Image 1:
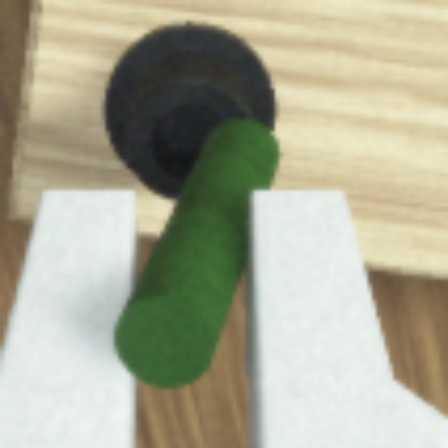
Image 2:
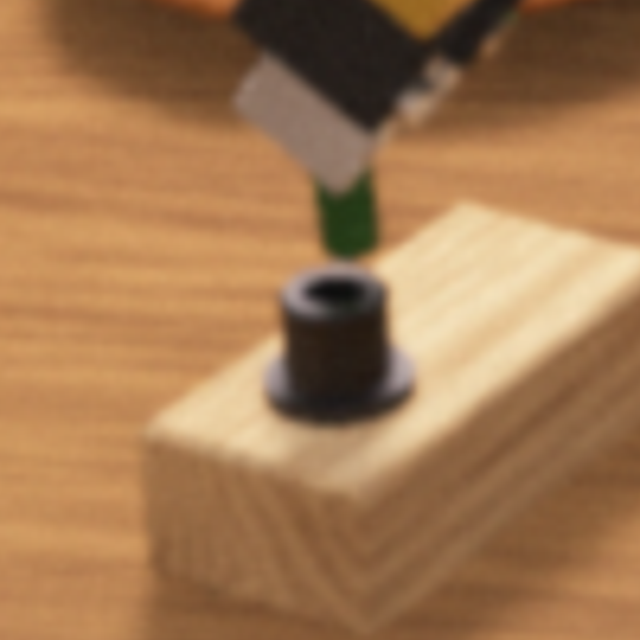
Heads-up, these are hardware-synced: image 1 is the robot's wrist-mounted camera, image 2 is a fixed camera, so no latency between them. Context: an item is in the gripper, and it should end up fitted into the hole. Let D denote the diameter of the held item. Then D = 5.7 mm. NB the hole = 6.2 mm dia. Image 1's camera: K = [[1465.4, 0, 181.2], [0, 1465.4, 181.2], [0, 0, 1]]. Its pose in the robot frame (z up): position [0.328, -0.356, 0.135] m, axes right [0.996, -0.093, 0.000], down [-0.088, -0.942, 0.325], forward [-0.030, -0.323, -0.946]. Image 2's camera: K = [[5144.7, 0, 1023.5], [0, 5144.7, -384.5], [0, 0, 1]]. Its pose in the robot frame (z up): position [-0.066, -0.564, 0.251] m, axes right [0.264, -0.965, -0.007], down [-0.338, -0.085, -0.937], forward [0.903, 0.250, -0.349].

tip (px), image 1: [242, 153]
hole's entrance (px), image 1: [190, 142]
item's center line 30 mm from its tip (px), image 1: [168, 332]
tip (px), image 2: [351, 243]
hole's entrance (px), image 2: [334, 289]
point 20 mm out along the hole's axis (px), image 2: [322, 94]
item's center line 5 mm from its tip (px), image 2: [345, 200]
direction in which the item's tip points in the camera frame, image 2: [0.04, 0.86, 0.51]
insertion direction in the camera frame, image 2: [0.01, 0.94, 0.35]
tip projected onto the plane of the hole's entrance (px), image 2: [353, 271]
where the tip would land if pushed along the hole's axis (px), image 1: [240, 142]

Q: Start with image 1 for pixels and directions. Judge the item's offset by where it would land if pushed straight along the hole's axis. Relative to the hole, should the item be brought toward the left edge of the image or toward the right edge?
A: It should be brought toward the left edge.

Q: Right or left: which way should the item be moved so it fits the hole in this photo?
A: left

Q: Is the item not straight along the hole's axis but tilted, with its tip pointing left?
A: no

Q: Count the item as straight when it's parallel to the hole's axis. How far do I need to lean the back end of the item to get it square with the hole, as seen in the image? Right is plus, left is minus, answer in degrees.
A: 10.4°

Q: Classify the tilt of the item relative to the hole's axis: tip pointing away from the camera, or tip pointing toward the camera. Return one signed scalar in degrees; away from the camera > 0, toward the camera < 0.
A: -1.3

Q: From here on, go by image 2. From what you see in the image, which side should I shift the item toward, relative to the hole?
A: The left

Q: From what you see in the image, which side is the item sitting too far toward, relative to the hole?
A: The right
